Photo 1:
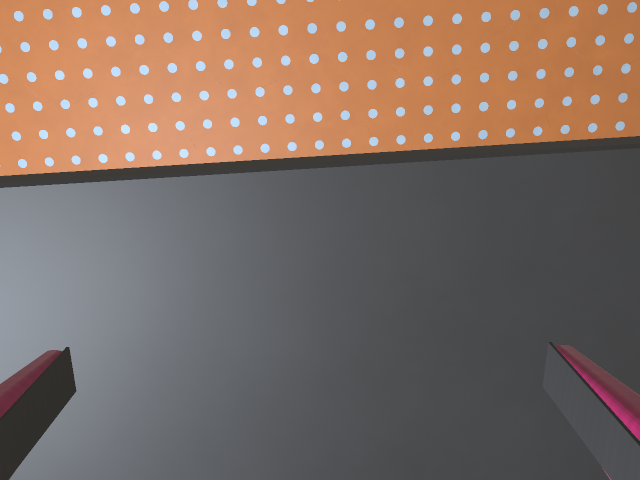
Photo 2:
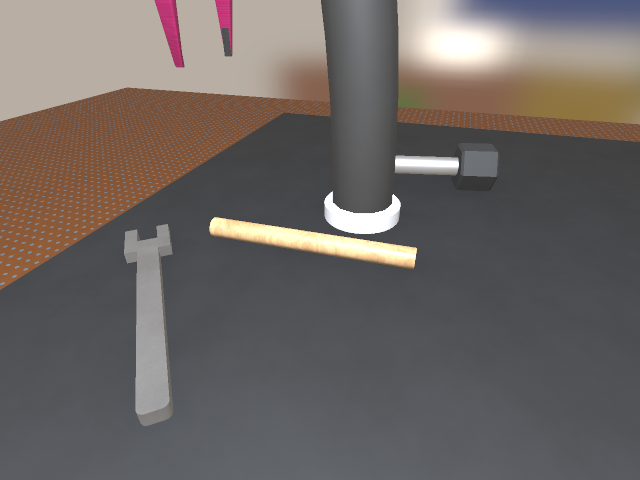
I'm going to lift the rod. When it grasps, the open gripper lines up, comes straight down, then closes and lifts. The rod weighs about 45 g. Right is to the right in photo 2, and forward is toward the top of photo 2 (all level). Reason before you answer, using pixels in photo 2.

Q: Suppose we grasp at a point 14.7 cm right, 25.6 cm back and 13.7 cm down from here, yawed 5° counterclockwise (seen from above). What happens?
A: Open fingertips: (289, 271) and (322, 215)
Their height above the table: 1.0 cm
Way in: clear.
The fingers overlap it by 1.1 cm from their tips.
Width at the pads: 2.0 cm
Once gripped, the pads press on it head-on.
Weight: about 45 g
Center of mass: (308, 241), 0.1 cm horizontally from the middle of where it's gripped
The pads can hold that.
Answer: It's held firmly, and lifts cleanly.
